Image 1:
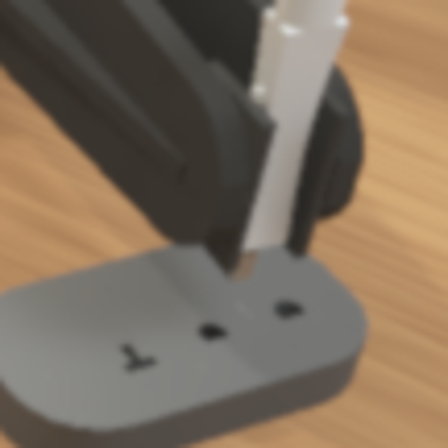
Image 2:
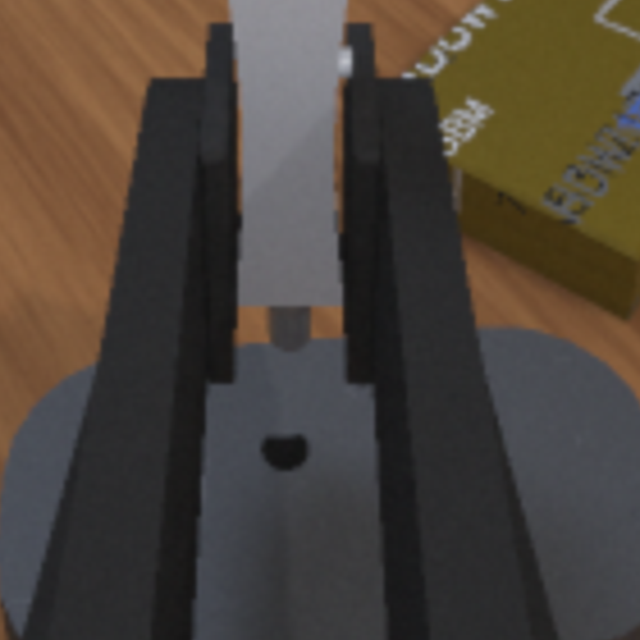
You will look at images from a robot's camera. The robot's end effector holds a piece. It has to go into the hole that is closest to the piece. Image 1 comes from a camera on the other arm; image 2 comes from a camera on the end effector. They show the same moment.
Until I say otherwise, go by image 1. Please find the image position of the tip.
(236, 275)

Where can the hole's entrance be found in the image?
(212, 333)

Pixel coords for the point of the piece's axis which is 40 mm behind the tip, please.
(306, 17)

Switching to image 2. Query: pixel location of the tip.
(289, 334)

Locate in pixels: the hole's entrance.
(285, 449)

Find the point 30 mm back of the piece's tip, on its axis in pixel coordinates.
(288, 55)

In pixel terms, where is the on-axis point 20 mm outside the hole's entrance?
(284, 287)

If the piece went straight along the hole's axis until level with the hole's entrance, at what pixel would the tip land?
(289, 428)

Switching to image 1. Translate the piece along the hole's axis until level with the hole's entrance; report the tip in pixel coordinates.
(218, 343)

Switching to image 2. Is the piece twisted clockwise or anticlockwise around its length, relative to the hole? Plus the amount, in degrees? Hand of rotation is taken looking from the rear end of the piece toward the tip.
Can't tell exactly from this view: somewhere between 14 degrees clockwise and 15 degrees anticlockwise. A closer look or another angle would help.

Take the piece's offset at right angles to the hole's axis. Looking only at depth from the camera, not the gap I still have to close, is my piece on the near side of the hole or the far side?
It's on the far side.

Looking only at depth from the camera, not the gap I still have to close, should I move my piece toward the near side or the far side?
Toward the near side.

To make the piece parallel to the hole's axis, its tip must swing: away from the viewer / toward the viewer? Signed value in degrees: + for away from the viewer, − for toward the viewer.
-1
